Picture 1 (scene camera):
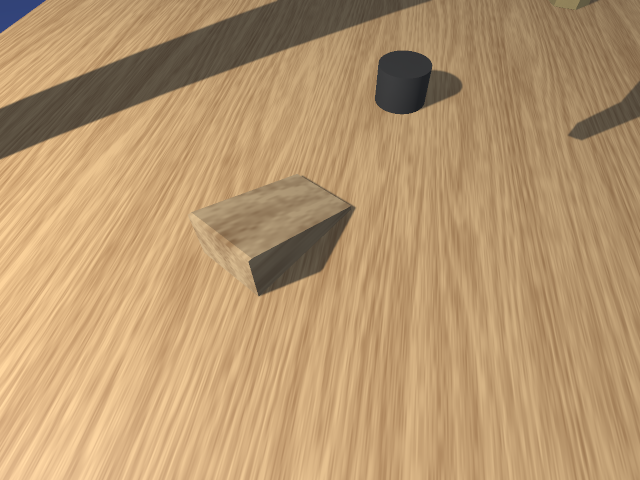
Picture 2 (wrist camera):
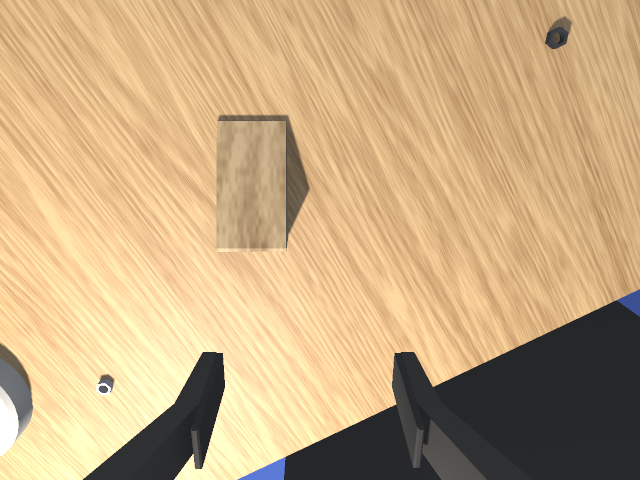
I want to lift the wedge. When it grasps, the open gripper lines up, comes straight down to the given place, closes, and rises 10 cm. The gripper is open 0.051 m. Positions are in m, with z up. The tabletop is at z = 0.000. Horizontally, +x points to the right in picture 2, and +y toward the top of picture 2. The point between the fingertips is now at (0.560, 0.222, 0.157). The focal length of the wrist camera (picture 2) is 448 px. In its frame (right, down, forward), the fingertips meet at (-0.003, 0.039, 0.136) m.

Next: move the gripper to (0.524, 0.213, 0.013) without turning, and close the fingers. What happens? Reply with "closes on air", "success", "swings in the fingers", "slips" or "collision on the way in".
success

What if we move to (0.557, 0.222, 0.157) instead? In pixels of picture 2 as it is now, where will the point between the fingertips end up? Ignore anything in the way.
(296, 369)

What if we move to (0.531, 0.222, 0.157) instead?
(210, 370)

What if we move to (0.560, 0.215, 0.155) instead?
(309, 383)

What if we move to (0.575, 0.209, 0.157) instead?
(355, 403)

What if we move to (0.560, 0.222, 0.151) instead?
(309, 357)

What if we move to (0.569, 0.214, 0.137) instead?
(333, 355)
